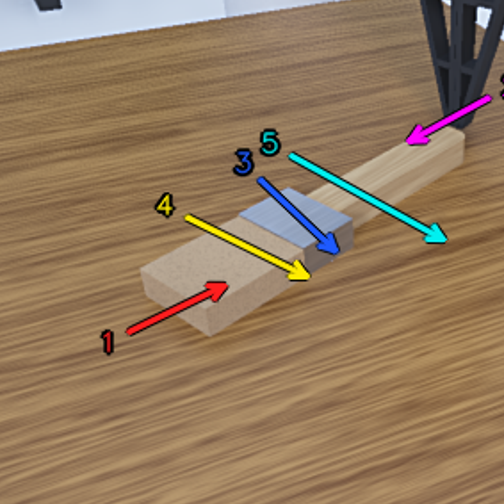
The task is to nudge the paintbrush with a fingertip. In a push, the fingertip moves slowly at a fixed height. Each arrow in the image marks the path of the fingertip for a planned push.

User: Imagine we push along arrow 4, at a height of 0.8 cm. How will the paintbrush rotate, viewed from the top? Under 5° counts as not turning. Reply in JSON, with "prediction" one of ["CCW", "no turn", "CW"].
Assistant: {"prediction": "CCW"}
